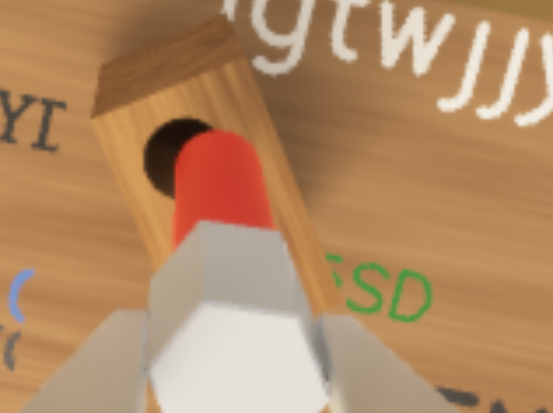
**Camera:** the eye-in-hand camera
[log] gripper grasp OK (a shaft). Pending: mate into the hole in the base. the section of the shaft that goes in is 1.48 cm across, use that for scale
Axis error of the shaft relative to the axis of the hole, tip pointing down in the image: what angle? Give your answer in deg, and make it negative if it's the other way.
-1
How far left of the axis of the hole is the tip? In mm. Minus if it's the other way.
-5.4
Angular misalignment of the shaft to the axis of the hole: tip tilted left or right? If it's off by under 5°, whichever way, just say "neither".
neither
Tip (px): (218,172)
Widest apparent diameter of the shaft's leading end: 86 px
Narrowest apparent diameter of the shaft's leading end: 83 px
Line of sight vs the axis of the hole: 13°
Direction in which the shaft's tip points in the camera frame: [0.07, -0.27, 0.96]
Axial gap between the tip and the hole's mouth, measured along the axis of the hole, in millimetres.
Hard to tell from nearly end-on: about 0 to 19 mm. A side view would help.
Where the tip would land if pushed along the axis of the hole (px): (215,159)
